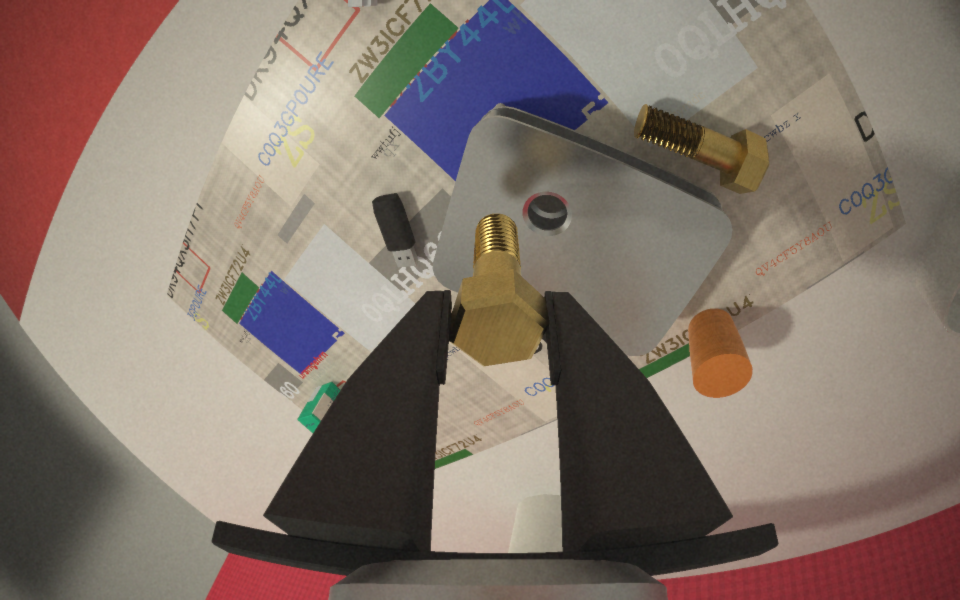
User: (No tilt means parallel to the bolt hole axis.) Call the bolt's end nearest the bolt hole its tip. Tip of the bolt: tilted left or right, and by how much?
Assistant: Left by 11.3°
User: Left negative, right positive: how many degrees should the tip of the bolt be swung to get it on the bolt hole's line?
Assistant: 11.3°
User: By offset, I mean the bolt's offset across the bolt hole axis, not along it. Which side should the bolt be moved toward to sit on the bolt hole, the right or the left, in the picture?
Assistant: right
